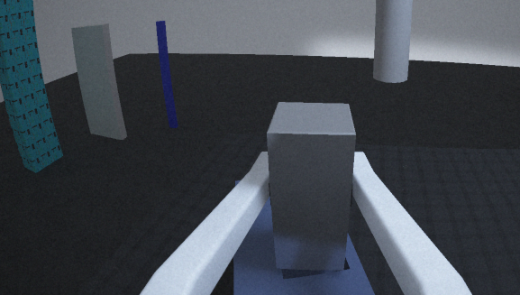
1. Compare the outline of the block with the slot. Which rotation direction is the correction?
Counterclockwise

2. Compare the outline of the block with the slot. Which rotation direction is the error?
Clockwise
